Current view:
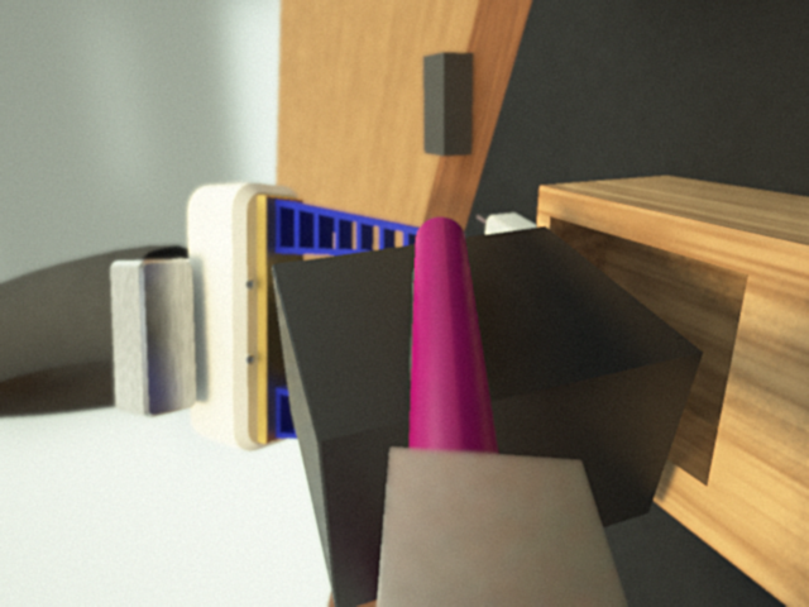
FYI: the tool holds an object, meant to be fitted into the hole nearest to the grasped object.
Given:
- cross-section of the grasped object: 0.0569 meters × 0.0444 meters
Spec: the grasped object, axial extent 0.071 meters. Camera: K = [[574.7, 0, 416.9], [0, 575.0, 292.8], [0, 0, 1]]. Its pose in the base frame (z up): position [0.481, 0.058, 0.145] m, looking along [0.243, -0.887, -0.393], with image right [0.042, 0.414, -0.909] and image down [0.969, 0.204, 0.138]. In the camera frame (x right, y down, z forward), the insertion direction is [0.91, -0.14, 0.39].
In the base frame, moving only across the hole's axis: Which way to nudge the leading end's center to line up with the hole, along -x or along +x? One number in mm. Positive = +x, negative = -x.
-5.5
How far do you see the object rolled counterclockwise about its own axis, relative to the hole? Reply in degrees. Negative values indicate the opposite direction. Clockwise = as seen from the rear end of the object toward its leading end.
-12
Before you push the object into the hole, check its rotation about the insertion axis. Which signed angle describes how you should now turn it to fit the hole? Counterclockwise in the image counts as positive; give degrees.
+12°
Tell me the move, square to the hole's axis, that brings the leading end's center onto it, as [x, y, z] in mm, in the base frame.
[-5.5, 1.9, 0.0]
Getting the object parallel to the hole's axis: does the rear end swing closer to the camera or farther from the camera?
closer
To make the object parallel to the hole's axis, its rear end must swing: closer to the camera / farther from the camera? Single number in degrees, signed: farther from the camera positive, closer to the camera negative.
-7
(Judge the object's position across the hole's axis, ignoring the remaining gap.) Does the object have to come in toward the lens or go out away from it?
in
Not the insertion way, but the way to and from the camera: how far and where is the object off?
4.0 mm too far from the camera
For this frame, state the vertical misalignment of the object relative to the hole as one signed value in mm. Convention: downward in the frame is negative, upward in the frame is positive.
-4.1 mm
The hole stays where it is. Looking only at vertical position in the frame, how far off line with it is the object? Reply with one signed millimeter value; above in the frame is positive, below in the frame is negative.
-4.1 mm
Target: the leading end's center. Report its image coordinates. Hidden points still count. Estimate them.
[594, 357]
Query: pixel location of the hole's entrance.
[618, 334]
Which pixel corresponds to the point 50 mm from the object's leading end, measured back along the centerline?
[395, 401]
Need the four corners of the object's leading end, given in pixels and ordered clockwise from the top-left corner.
[547, 227], [702, 352], [649, 509], [528, 360]
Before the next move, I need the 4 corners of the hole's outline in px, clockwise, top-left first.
[550, 216], [748, 274], [707, 486], [538, 370]
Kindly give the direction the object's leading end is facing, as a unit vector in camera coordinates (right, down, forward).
[0.95, -0.16, 0.28]
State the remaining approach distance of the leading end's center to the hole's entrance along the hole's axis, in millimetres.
5.5 mm
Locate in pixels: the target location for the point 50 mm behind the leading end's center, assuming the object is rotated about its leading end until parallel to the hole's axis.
[403, 401]
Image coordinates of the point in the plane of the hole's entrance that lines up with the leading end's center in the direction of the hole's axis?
[612, 353]
